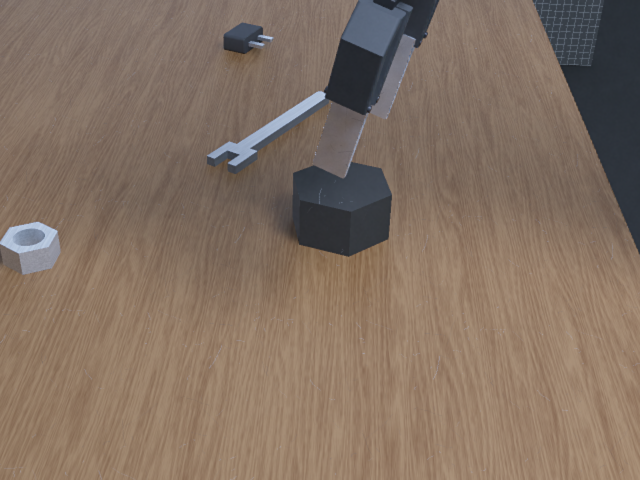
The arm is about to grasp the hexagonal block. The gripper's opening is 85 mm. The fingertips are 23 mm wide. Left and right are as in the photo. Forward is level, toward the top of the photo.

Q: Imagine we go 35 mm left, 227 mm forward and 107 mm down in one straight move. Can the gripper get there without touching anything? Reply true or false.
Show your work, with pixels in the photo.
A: Path of the gripper's tip: [351, 139] to [302, 126]
Height above the table: 134 mm to 27 mm
Nothing is in the way.
Answer: true
